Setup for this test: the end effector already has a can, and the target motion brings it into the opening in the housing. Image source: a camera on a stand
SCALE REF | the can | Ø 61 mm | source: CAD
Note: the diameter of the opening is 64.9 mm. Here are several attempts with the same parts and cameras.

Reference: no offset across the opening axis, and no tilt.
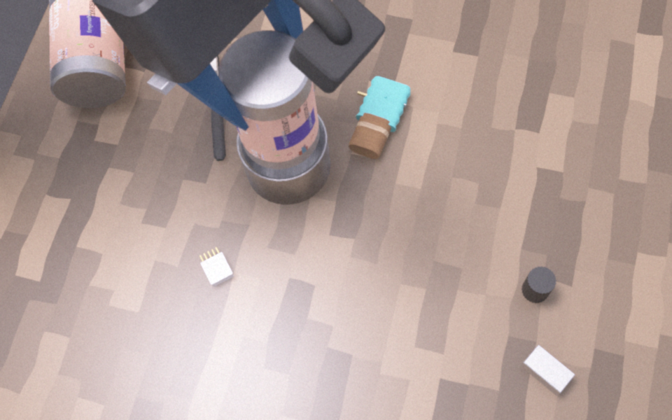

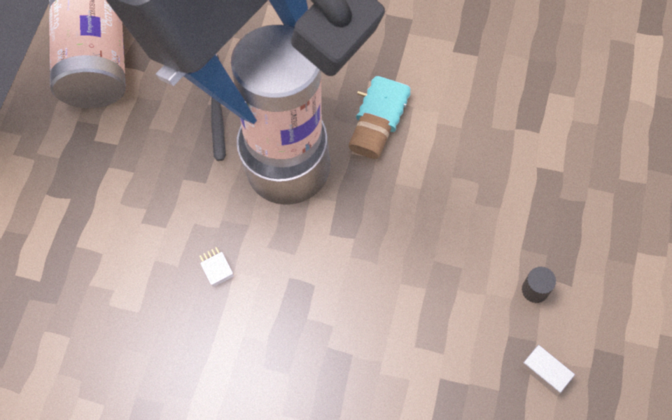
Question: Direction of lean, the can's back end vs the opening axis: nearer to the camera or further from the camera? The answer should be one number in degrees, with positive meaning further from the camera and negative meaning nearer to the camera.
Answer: +3
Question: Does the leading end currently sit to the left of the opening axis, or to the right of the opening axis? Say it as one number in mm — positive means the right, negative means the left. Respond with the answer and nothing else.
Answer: +1.6
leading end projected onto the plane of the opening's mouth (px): [283, 136]

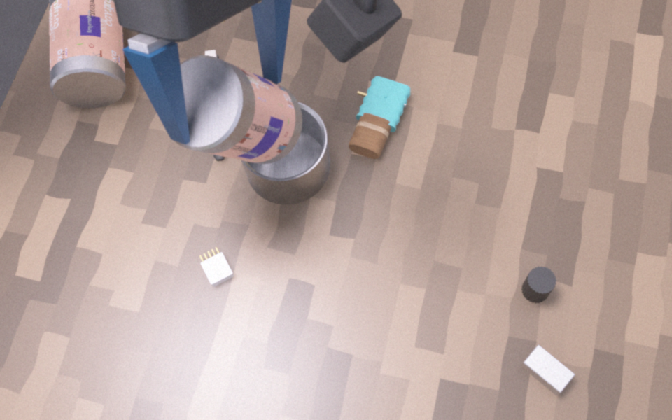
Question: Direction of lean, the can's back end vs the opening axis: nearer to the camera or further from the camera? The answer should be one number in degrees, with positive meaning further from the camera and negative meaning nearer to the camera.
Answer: -14
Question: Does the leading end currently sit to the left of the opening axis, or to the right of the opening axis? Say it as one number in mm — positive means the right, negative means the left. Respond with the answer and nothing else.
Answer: -8.6
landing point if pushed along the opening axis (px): [271, 142]

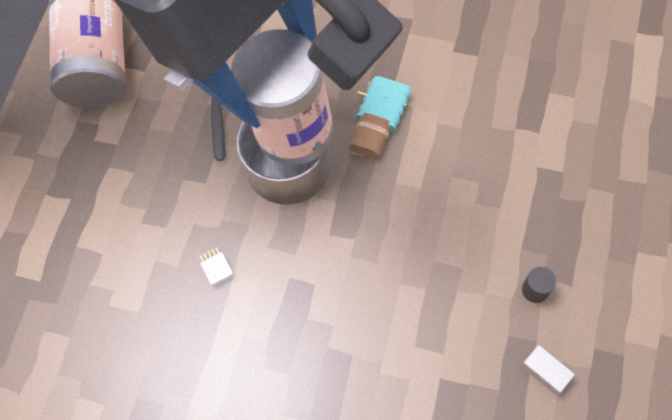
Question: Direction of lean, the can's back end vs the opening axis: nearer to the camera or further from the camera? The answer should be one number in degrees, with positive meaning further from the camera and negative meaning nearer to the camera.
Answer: 0
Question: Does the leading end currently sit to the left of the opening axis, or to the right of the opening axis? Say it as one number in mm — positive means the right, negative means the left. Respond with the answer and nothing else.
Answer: +11.6
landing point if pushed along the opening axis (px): [295, 131]

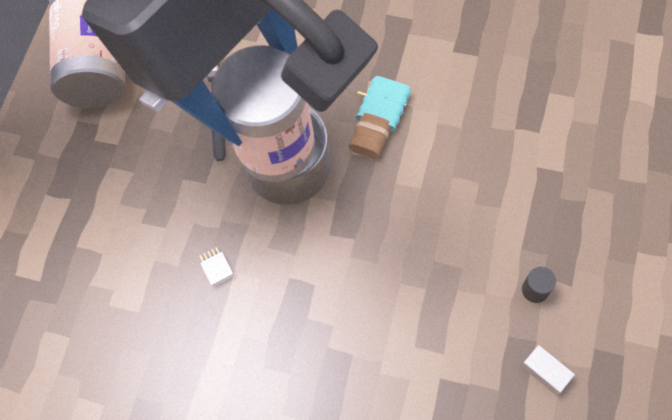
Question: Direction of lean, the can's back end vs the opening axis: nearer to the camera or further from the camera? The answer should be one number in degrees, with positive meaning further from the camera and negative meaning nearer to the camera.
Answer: -1
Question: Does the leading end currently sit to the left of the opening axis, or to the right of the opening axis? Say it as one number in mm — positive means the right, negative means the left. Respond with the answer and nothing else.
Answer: -5.8
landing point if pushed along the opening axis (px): [277, 150]

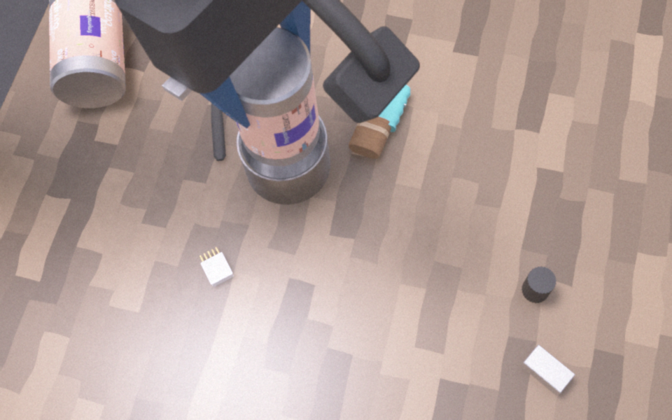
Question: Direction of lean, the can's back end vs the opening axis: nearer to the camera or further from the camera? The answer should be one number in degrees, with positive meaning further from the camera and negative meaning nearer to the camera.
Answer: 0
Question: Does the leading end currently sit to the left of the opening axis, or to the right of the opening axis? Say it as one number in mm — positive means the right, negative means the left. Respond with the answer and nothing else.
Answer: +0.7
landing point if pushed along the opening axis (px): [282, 137]

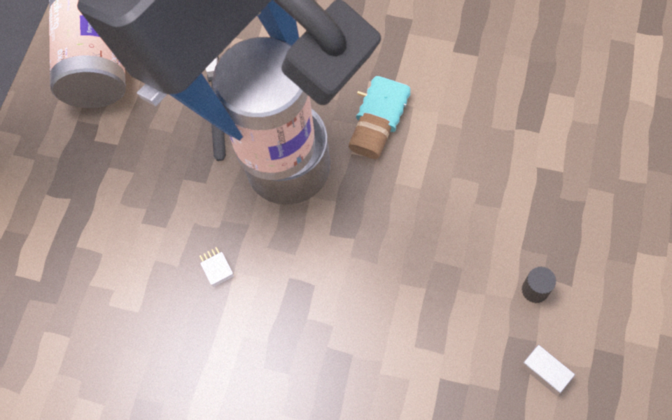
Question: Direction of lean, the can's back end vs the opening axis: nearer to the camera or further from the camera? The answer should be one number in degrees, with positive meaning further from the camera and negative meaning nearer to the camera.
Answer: +1
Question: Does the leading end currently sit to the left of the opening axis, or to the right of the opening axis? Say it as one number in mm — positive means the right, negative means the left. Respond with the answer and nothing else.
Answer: -6.1
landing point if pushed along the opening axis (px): [278, 156]
